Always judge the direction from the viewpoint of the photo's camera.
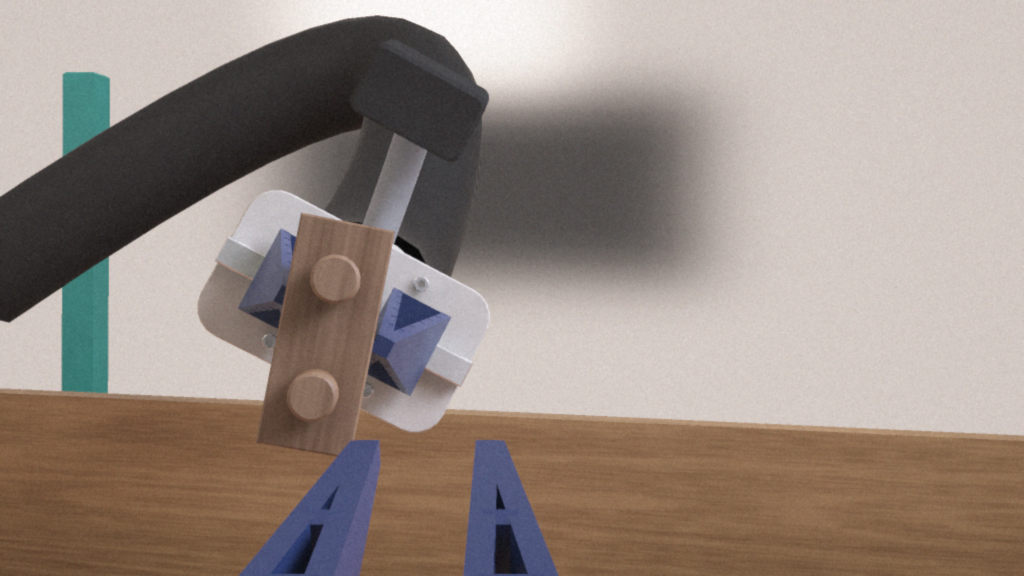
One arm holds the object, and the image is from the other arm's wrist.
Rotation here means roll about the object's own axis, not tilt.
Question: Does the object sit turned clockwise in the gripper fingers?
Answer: No
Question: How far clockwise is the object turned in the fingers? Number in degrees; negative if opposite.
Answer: -17
